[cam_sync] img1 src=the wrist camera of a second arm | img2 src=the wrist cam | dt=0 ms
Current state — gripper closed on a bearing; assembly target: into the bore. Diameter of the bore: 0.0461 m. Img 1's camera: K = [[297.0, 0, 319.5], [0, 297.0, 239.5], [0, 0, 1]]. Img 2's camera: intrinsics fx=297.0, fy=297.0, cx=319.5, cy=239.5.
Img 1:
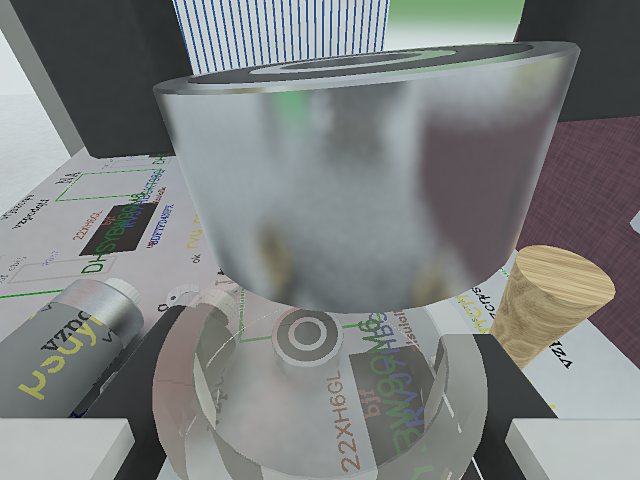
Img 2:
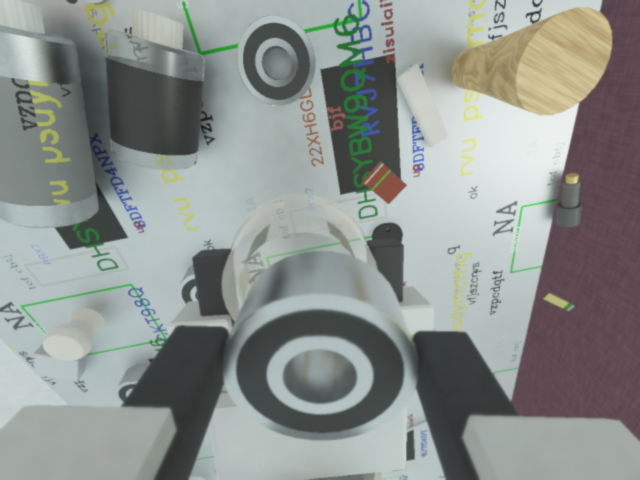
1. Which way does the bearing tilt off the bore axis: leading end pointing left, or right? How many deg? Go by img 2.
right, 5 deg
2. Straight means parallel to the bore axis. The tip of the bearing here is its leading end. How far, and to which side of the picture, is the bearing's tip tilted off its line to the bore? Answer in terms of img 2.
5° to the right
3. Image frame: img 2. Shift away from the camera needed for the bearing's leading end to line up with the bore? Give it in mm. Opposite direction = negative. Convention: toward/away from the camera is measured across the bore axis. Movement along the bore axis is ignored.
5
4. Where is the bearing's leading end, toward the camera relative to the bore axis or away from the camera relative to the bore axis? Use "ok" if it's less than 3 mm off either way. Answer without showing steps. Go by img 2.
toward
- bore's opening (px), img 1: [320, 332]
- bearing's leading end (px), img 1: [353, 206]
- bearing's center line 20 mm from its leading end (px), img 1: [348, 63]
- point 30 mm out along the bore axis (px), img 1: [320, 186]
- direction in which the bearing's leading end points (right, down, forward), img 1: [0.09, 0.83, 0.55]
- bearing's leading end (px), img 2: [320, 320]
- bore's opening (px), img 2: [302, 290]
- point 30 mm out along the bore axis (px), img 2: [303, 347]
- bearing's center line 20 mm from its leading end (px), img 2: [319, 376]
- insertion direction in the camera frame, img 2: [-0.07, -0.38, 0.92]
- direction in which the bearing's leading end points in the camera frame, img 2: [0.02, -0.40, 0.92]
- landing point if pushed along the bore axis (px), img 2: [315, 278]
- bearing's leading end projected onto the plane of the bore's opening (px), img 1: [346, 314]
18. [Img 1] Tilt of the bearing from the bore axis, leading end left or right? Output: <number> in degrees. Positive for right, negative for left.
5
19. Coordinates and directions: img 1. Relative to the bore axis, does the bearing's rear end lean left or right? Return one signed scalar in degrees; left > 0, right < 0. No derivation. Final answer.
5
